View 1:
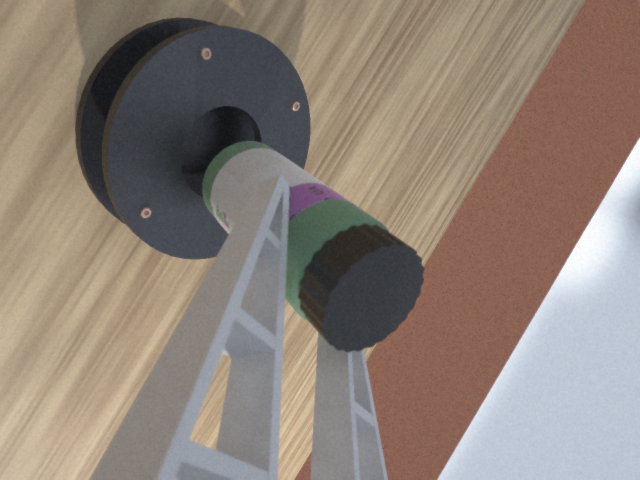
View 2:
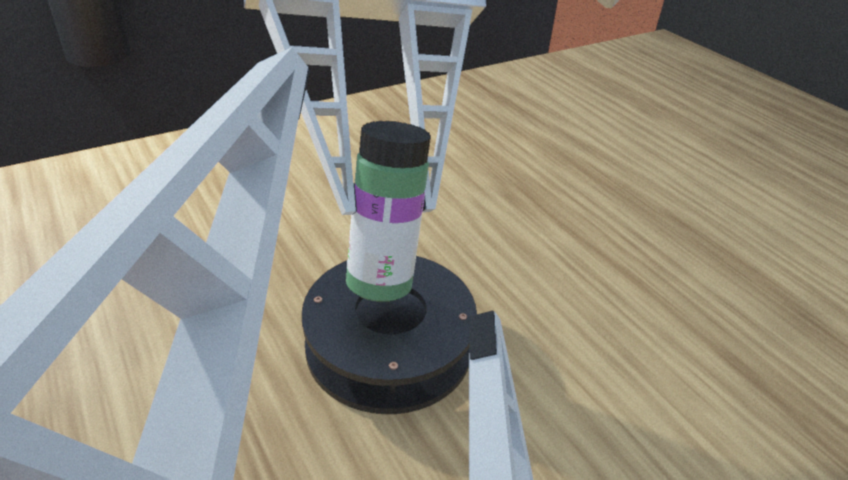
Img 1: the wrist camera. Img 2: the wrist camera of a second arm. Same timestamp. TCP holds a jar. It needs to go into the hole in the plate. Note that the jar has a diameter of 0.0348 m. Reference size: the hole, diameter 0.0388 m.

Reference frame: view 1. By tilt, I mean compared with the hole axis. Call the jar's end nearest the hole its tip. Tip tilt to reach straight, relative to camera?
11° toward the camera.

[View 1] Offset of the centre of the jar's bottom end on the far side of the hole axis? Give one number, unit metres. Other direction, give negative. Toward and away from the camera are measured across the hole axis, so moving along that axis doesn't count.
0.0039

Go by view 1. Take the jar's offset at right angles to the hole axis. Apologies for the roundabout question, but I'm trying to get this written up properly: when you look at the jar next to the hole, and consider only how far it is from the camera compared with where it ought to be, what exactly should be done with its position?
Move it closer to the camera

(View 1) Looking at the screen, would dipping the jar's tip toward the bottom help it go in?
Yes

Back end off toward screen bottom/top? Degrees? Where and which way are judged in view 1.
Toward screen bottom, 7°
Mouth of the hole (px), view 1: (223, 154)
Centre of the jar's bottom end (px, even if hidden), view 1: (243, 182)
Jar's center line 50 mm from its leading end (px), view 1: (307, 239)
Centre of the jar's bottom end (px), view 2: (378, 285)
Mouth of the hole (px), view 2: (391, 307)
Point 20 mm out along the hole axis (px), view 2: (391, 280)
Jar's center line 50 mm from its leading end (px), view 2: (388, 199)
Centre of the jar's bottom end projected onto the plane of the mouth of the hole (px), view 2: (378, 303)
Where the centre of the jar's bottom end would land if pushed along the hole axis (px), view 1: (223, 171)

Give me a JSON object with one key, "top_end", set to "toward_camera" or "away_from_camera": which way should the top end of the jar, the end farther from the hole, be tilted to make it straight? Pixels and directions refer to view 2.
{"top_end": "toward_camera"}

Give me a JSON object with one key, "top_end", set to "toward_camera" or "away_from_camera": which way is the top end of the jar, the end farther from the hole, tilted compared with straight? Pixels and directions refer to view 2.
{"top_end": "away_from_camera"}
